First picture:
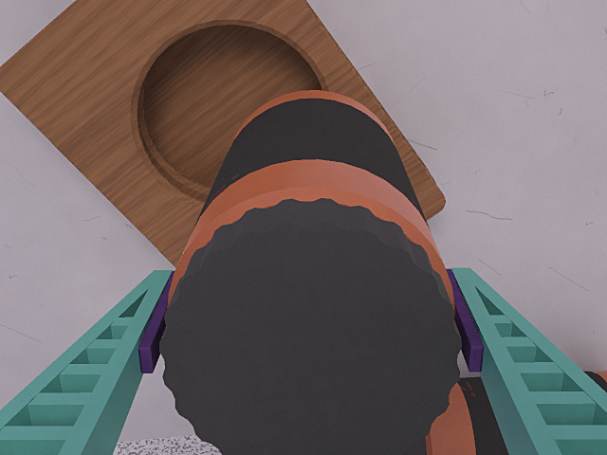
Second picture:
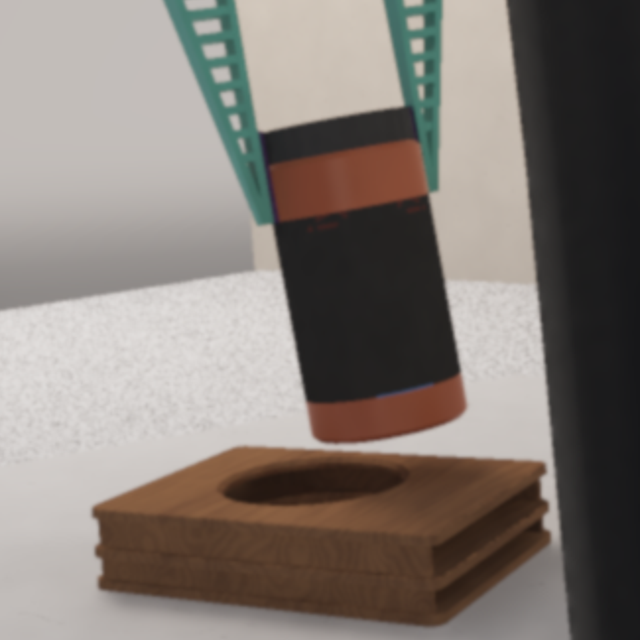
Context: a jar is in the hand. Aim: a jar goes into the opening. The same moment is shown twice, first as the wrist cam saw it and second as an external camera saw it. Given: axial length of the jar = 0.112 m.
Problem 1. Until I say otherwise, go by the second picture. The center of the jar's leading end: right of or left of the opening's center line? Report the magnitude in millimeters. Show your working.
Leading end at (390, 425), opening at (313, 479)
Gap along the axis ≈ 17.9 mm
Pushed straight in, it lands at (394, 474)
Its miss has a component of 80.9 px right
Scale that way ≈ 2.76 px/mm
Offset = 80.9 / 2.76 = 29.3 mm
Answer: right, 29.3 mm
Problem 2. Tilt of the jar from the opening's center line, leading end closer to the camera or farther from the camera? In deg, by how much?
closer, 3 degrees
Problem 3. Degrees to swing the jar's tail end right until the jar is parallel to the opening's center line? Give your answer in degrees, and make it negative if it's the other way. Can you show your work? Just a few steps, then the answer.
Leading end at (390, 425)
50 mm back along its center line: (365, 289)
If it were straight, that would be at (380, 288)
The difference has a component of 15.1 px left
At about 2.77 px/mm, that's 15.1 / 2.77 = 5.5 mm
Its tail end leans asin(5.5 / 50) = 6° that way, so its leading end points right
Answer: 6
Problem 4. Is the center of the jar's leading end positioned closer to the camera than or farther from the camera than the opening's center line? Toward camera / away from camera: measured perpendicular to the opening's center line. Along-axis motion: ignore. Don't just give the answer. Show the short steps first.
The second picture: leading end at (390, 425), opening at (313, 479)
The first picture: leading end at (312, 175), opening at (232, 123)
Let g be the gap along the axis, d the offset away from the second picture's camera, and s the offset to the right in the second picture
s ≈ 29.3 mm
In the second picture it looks 16.9 mm out along the axis: 0.97 g + 0.24 d - 0.01 s = 16.9
In the first picture it looks 14.5 mm out along the axis: 0.31 g - 0.91 d + 0.26 s = 14.5
Solving: g = 18.1 mm, d = -1.4 mm
Answer: closer
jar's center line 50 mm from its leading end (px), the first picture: (311, 232)
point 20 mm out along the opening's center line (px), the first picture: (231, 142)
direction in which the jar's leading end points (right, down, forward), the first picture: [0.02, -0.37, 0.93]
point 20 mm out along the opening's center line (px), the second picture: (309, 425)
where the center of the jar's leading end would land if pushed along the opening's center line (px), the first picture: (308, 156)
